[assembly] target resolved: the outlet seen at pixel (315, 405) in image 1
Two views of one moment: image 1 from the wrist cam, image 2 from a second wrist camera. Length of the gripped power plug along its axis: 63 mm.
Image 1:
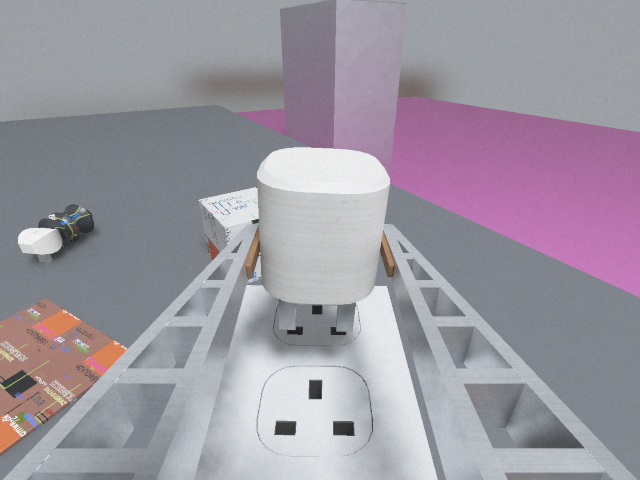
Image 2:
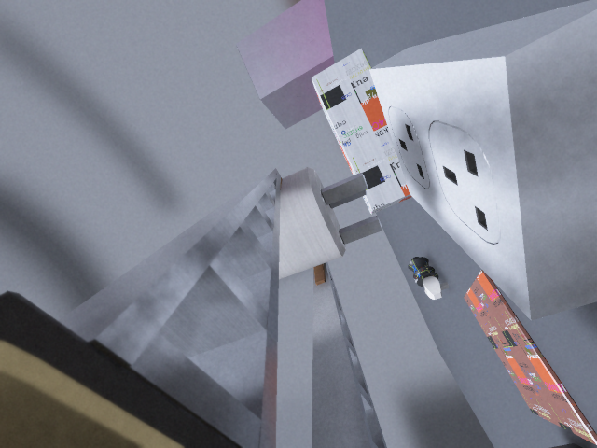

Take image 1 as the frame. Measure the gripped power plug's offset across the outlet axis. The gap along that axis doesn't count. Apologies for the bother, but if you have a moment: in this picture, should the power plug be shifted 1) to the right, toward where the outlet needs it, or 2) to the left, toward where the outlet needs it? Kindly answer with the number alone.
2
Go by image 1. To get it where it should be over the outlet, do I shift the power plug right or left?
left
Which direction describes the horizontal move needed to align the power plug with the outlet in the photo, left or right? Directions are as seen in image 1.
Left
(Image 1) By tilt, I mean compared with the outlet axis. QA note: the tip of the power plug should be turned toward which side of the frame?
Right
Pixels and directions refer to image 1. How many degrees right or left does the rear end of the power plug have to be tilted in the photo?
3° left.
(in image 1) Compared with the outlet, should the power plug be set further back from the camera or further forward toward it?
Further forward
